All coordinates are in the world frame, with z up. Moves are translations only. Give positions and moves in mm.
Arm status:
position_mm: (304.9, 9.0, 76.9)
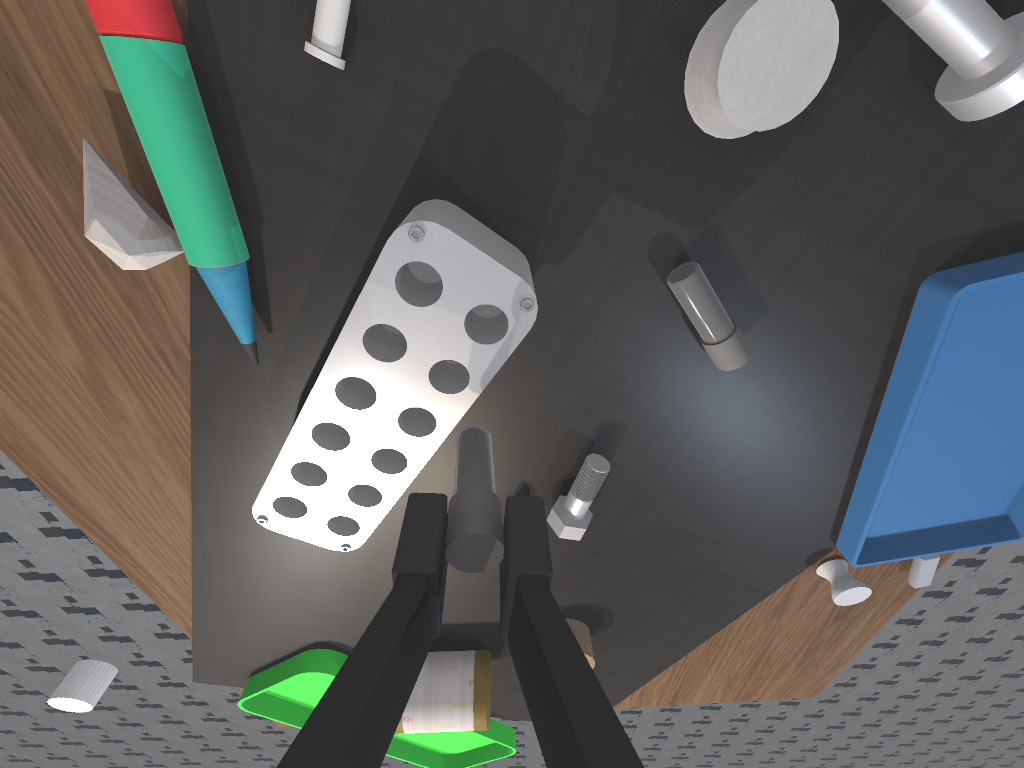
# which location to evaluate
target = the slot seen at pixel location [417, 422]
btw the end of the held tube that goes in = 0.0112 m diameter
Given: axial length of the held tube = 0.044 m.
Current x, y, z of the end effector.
(304.9, 9.0, 76.9)
